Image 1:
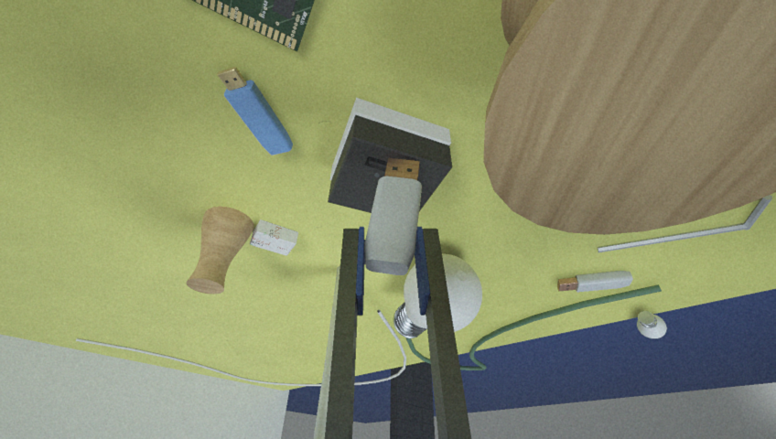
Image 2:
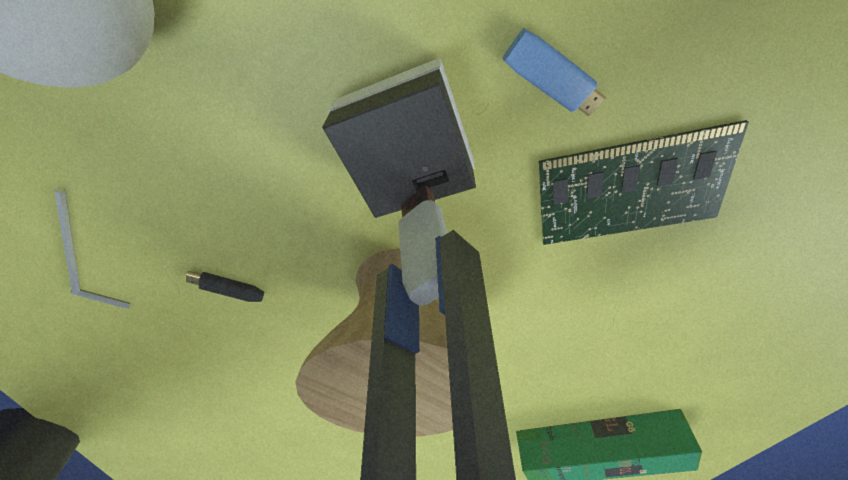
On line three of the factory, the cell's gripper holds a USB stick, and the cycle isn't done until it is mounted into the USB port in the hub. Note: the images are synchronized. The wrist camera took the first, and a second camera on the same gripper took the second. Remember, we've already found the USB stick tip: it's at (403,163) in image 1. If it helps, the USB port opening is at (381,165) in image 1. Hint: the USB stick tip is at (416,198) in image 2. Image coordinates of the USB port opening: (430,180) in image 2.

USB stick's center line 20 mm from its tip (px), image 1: (397,202)
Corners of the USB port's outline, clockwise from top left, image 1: (368,156), (399,165), (394,174), (364,165)
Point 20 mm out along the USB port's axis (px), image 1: (379,205)
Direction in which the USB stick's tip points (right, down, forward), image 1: [0.14, -0.76, 0.63]
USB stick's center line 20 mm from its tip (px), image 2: (421,231)
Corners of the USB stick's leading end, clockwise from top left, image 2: (400,204), (425,184), (433,192), (408,211)
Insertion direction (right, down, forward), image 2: [0.02, -0.66, 0.76]
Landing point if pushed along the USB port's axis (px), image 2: (416,197)
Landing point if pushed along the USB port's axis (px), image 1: (403,162)

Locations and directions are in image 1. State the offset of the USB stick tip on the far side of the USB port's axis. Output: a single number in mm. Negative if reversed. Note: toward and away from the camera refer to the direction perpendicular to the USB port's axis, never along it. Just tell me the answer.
-1.9

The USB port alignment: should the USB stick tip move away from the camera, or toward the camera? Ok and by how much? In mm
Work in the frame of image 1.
1.9 mm away

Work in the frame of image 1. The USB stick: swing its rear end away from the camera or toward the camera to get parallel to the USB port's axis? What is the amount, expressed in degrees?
3° away

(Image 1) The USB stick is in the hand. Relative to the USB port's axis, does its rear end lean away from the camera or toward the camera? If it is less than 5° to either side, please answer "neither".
neither

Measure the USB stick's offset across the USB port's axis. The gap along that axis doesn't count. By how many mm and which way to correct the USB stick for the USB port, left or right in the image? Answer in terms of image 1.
8.4 mm left

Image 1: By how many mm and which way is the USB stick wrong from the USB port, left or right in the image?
8.4 mm right

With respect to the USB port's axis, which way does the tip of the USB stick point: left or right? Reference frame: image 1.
Right

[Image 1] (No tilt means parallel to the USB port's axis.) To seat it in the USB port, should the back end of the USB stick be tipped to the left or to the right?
right

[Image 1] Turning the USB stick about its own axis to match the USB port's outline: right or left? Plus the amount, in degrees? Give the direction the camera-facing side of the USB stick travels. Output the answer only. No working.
20° right

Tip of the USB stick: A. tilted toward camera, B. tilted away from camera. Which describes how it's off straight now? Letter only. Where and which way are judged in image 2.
B

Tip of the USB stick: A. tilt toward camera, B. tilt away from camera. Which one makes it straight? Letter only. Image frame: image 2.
A
